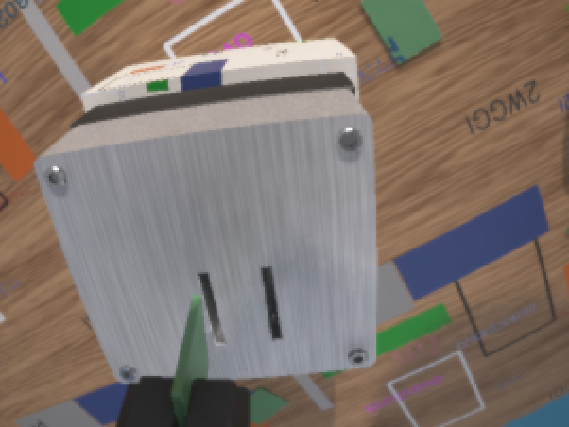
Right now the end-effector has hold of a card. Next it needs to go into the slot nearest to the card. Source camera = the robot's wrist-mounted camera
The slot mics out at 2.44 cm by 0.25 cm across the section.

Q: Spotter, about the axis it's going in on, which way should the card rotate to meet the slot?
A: Counterclockwise
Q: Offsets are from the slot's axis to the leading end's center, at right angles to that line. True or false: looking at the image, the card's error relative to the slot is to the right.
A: False
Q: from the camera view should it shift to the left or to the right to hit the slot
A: to the right
